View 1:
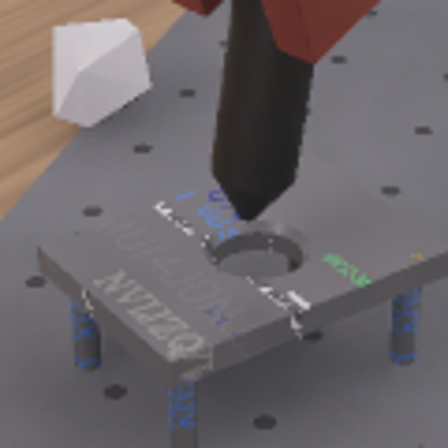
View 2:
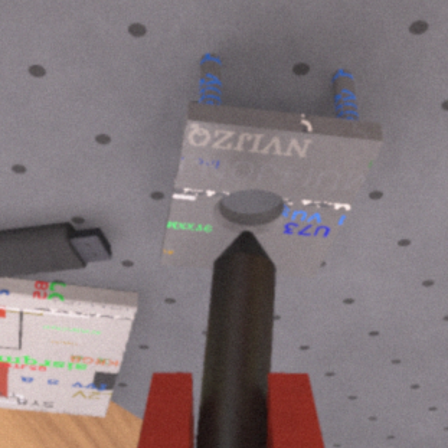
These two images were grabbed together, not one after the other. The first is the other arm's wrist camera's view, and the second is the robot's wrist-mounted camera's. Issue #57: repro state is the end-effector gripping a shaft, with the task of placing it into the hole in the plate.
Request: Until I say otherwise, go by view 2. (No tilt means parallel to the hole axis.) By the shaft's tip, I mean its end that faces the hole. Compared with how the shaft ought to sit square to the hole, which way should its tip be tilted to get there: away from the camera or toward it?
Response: Away from the camera
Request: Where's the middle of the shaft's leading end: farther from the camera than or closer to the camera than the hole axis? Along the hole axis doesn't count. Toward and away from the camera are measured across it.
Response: closer
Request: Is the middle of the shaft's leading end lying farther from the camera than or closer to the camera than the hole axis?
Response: closer
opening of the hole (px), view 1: (258, 248)
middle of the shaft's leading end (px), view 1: (246, 216)
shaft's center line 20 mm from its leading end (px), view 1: (262, 112)
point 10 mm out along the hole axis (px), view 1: (257, 199)
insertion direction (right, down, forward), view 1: [-0.01, 0.79, 0.61]
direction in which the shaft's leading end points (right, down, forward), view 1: [-0.14, 0.80, 0.59]
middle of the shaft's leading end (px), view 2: (247, 233)
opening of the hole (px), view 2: (251, 212)
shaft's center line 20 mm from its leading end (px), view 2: (241, 313)
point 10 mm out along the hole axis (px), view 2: (252, 246)
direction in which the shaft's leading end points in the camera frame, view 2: [0.10, -0.85, 0.51]
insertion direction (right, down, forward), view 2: [0.02, -0.80, 0.60]
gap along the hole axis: 9 mm
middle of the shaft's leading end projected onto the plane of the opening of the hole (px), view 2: (246, 203)
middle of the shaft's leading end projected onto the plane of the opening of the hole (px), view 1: (246, 260)
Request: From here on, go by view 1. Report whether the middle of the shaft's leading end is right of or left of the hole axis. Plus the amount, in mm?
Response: 2 mm left
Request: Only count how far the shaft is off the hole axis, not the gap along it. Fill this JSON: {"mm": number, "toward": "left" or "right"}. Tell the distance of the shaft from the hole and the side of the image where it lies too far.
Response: {"mm": 2, "toward": "left"}
